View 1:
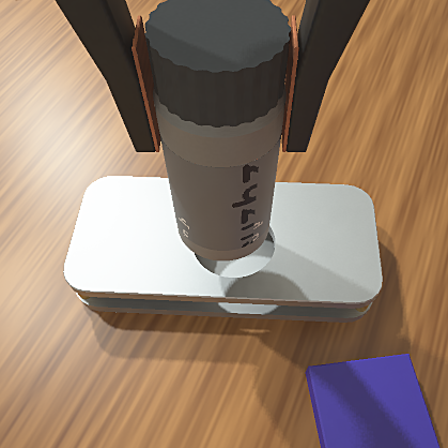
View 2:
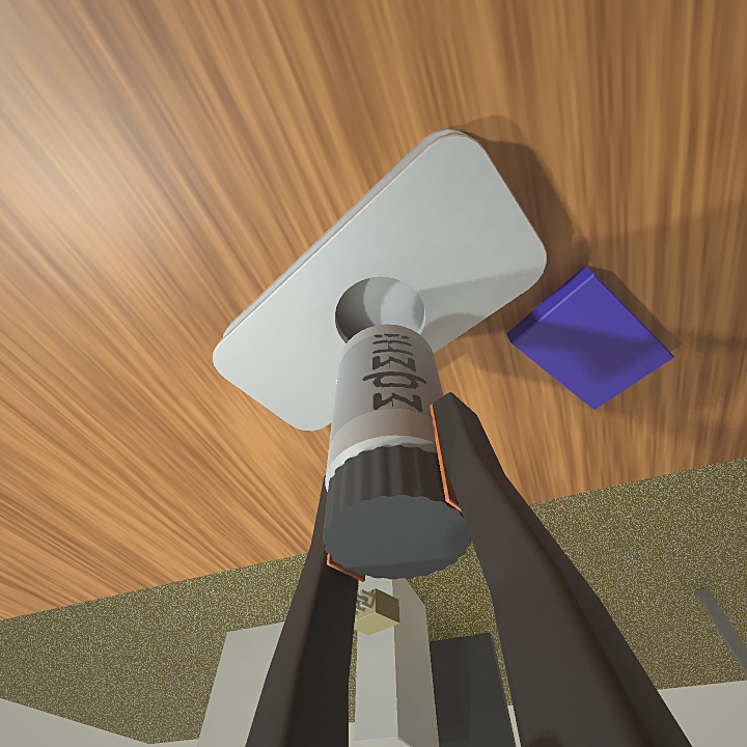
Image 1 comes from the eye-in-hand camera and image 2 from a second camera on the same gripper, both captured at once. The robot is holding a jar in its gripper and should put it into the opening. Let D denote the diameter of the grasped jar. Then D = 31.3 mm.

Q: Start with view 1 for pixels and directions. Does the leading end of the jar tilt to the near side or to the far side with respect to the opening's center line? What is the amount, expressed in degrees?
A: near side, 1°
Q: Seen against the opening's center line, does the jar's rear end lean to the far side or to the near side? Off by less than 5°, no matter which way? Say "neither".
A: neither
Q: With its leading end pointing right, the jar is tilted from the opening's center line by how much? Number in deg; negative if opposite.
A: -1
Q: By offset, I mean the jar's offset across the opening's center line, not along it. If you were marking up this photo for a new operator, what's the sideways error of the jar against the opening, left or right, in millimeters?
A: Left, 3.5 mm
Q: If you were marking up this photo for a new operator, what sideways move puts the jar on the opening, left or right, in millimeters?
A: Right, 3.5 mm
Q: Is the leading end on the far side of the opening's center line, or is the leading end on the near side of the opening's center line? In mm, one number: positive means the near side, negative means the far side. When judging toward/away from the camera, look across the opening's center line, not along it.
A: 6.0
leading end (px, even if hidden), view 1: (223, 226)
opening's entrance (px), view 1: (233, 241)
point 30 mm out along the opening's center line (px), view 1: (232, 186)
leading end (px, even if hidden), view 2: (386, 363)
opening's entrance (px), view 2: (380, 319)
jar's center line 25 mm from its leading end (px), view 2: (389, 413)
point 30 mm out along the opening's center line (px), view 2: (381, 369)
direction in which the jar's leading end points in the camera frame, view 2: [-0.01, -0.58, 0.81]
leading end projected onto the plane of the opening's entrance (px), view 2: (385, 335)
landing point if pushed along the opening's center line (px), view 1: (225, 255)
